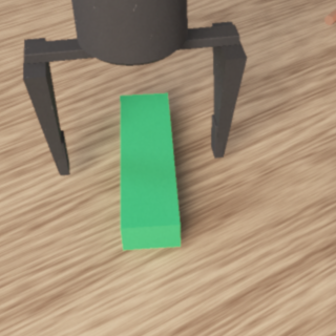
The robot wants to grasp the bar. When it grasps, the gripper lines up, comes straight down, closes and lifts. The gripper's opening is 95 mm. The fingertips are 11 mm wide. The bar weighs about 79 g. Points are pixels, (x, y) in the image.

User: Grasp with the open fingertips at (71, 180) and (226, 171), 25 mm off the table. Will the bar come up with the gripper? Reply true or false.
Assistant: false
